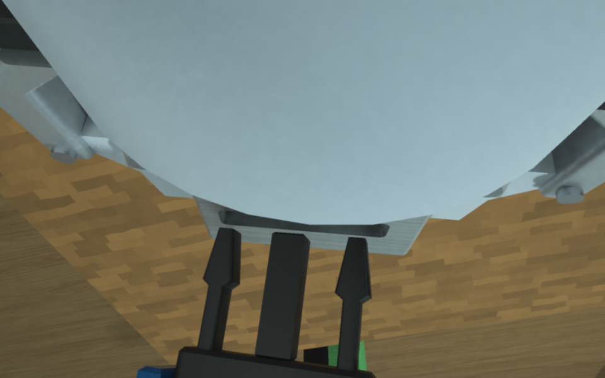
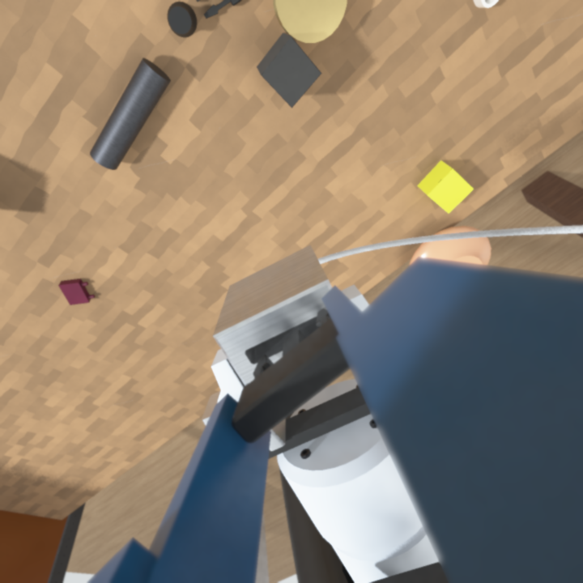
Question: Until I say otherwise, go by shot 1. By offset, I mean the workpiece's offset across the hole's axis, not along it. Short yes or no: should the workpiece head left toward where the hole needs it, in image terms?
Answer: No

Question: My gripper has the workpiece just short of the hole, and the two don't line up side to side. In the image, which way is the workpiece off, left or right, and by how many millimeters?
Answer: Left, 2.4 mm

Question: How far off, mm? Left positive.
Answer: 2.4 mm

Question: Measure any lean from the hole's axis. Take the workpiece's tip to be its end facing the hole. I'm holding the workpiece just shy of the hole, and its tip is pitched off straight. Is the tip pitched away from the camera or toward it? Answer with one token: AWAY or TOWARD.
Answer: TOWARD

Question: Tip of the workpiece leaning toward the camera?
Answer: Yes

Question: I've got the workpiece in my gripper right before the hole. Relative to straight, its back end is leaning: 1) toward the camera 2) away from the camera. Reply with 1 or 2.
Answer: 2

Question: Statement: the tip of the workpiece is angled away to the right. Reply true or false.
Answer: true
